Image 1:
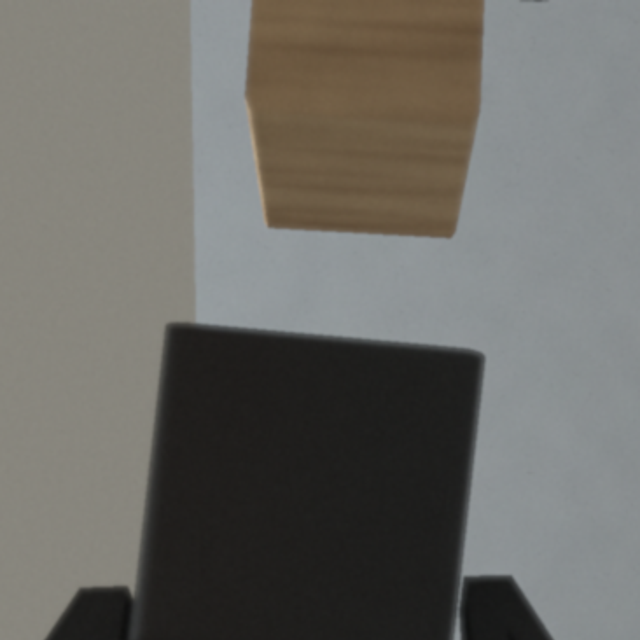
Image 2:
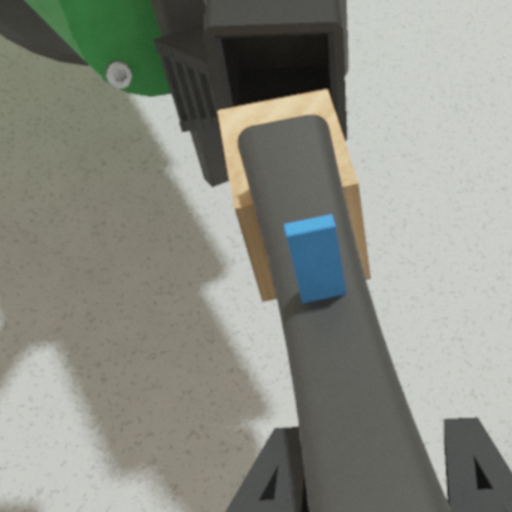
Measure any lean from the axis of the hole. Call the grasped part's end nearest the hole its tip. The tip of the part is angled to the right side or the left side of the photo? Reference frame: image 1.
It is angled to the right side.
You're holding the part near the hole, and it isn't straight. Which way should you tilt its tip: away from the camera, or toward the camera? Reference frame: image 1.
away
